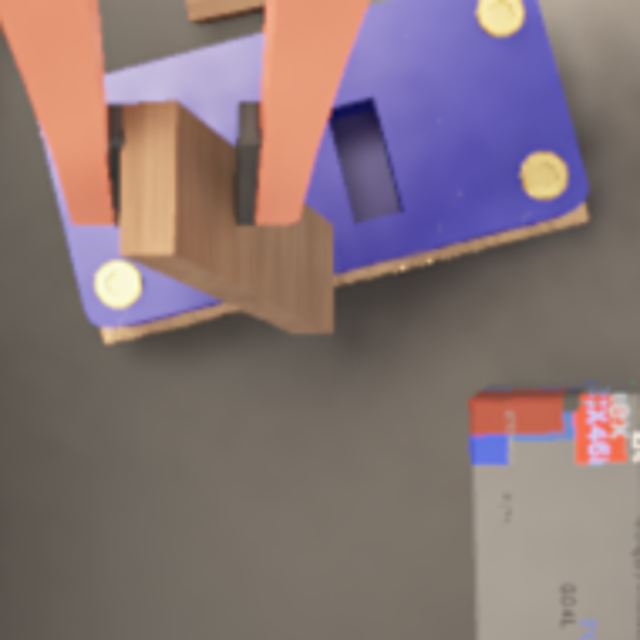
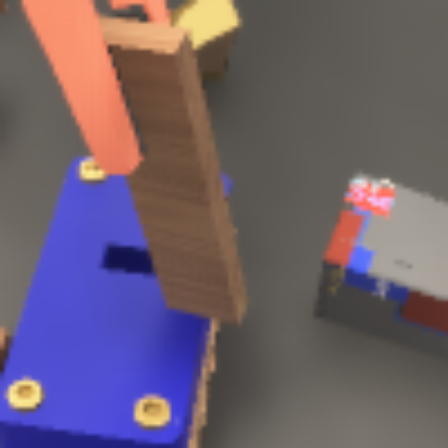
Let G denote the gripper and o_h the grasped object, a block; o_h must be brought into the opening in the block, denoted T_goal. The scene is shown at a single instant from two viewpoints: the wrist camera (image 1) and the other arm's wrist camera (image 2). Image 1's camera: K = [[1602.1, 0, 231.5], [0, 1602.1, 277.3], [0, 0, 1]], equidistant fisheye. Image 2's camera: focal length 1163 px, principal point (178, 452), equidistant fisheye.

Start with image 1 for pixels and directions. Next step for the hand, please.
Swing the block's back end 10° right and 7° toward the bottom of the picture, pivoting on its tip. Roll it 13° counterclockwise, as seen from its back end. Move the block 6.6 mm right and 15.9 mm toward the top of the picture. Then guide it straight in.
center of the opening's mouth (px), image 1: (364, 159)
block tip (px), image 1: (314, 279)
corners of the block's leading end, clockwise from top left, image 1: (295, 226), (333, 225), (333, 333), (294, 333)
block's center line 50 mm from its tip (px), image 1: (205, 212)
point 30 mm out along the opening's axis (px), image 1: (361, 135)
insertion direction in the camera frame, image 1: [0.09, 0.02, 1.00]
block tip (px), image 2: (207, 305)
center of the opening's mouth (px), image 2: (143, 261)
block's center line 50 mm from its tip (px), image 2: (158, 122)
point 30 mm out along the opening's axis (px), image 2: (142, 143)
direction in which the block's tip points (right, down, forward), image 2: [0.17, 0.45, 0.88]
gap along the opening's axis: 1.5 mm
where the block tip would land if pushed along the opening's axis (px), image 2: (207, 310)
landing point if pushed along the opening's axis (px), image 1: (314, 279)
